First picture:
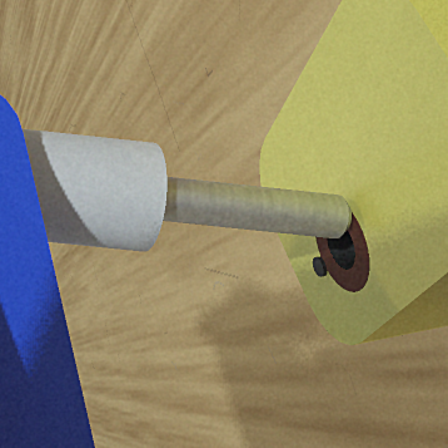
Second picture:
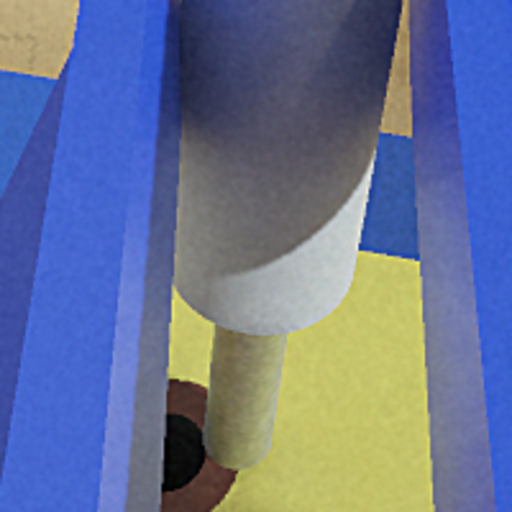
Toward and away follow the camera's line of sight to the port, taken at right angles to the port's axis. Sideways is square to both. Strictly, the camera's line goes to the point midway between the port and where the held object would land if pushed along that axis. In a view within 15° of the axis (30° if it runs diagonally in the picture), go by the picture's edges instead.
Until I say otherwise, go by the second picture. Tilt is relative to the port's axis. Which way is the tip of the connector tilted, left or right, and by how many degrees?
Left, 16 degrees
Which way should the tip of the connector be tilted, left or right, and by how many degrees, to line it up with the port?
Right, 16 degrees
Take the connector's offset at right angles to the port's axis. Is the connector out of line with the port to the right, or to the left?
right
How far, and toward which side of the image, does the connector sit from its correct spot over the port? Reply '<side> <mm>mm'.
right 4mm
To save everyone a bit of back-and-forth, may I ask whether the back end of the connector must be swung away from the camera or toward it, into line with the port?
Toward
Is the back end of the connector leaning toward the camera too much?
No
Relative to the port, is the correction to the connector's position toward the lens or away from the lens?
Away from the lens
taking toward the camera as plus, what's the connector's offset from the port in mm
+2 mm
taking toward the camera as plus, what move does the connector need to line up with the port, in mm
-2 mm
